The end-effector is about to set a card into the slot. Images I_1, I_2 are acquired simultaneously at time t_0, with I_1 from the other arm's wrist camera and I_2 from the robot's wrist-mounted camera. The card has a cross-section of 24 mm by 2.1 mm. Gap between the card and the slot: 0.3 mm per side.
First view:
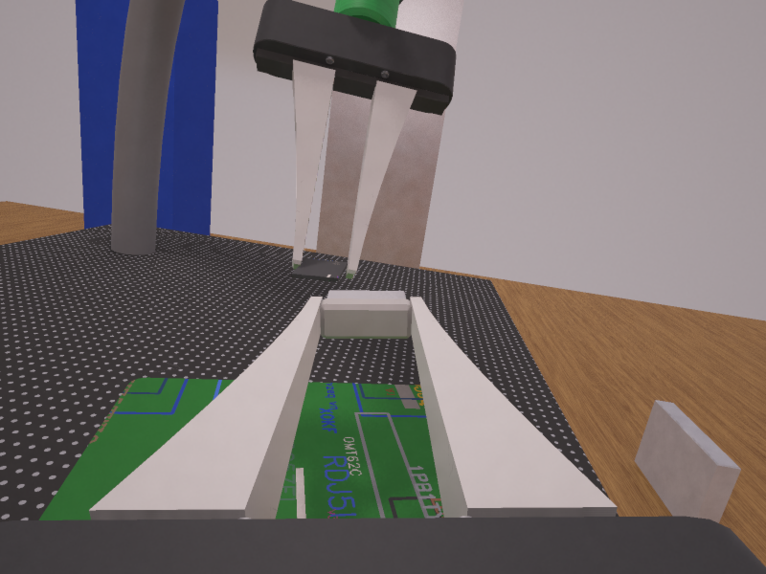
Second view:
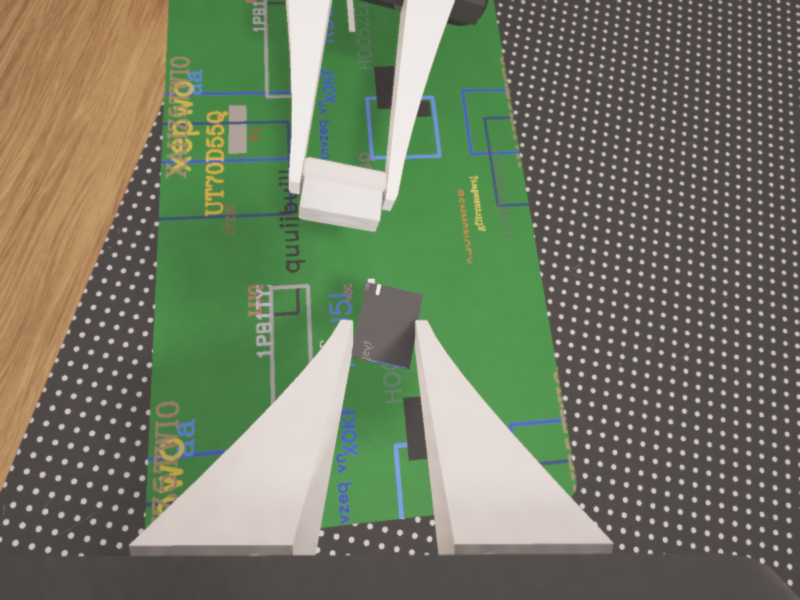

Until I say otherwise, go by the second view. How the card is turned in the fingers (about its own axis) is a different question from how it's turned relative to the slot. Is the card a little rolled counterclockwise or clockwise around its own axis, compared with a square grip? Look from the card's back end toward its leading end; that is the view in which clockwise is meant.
Clockwise
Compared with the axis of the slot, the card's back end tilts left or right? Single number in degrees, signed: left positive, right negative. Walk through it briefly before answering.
Leading end at (395, 288)
30 mm back along its center line: (380, 358)
If it were straight, that would be at (388, 359)
The difference has a component of 7.8 px left
At about 2.5 px/mm, that's 7.8 / 2.5 = 3.1 mm
Its back end leans asin(3.1 / 30) = 6° that way, so its leading end points right
So: +6
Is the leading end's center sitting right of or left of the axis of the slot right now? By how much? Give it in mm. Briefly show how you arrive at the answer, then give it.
Leading end at (395, 288), slot at (339, 219)
Gap along the axis ≈ 28.5 mm
Pushed straight in, it lands at (400, 227)
Its miss has a component of 62.0 px right
Scale that way ≈ 2.31 px/mm
Offset = 62.0 / 2.31 = 26.8 mm
So: Right, 26.8 mm
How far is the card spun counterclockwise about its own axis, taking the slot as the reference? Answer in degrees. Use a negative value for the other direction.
+4
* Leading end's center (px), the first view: (314, 277)
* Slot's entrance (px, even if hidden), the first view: (366, 302)
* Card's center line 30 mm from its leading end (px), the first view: (326, 262)
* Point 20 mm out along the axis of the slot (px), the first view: (367, 289)
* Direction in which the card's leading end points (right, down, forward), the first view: [-0.08, 0.30, -0.95]
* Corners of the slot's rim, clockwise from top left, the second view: (310, 213), (367, 223), (366, 226), (310, 216)
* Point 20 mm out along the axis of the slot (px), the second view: (333, 262)
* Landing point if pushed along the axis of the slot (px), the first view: (307, 296)
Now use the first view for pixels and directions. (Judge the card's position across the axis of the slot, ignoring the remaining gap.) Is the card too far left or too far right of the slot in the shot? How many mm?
Left, 26.7 mm
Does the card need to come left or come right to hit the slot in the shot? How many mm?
Right, 26.7 mm
